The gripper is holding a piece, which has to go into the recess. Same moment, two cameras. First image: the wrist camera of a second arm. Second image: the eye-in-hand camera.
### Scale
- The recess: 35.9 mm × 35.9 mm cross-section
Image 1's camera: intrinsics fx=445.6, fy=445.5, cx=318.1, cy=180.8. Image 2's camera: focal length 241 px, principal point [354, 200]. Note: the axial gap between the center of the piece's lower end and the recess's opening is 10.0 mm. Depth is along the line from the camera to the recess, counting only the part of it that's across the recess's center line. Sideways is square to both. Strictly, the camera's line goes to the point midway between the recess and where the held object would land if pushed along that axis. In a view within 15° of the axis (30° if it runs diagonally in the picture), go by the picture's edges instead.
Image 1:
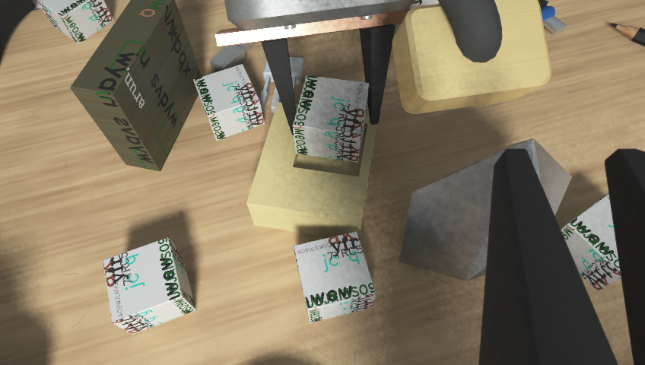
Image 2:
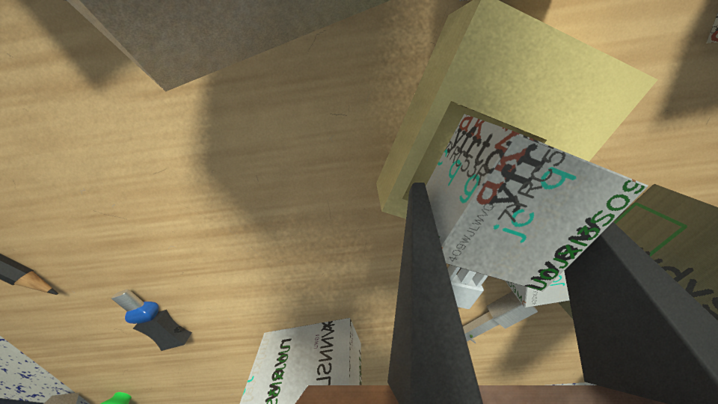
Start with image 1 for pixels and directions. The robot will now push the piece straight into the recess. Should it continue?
Yes. It's lined up and straight, so guide it straight in.
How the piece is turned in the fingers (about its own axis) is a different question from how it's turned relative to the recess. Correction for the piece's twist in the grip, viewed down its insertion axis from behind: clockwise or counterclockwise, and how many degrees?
Counterclockwise 19°
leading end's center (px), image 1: [332, 133]
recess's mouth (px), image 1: [331, 144]
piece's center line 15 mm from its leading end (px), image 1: [332, 115]
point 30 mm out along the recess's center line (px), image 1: [331, 109]
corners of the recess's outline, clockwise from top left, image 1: [306, 115], [367, 123], [358, 176], [292, 167]
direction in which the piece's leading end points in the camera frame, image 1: [0.02, 0.51, 0.86]
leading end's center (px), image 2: [481, 183]
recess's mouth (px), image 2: [470, 171]
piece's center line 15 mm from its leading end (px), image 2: [508, 206]
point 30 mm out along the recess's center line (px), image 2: [522, 216]
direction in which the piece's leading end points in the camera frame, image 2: [0.00, -0.46, 0.89]
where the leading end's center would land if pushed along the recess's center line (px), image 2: [468, 171]
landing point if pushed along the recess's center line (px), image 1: [332, 144]
